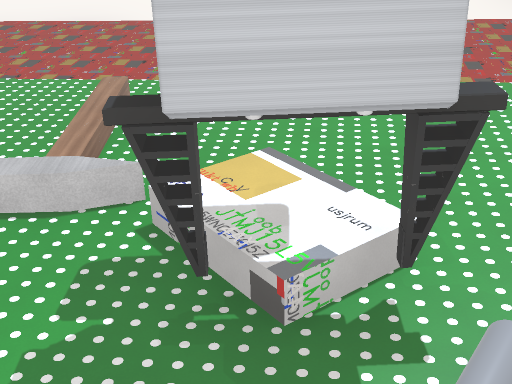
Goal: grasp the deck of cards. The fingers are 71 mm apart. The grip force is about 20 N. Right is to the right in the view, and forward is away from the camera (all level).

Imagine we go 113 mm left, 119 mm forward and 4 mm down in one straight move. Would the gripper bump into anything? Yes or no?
Yes
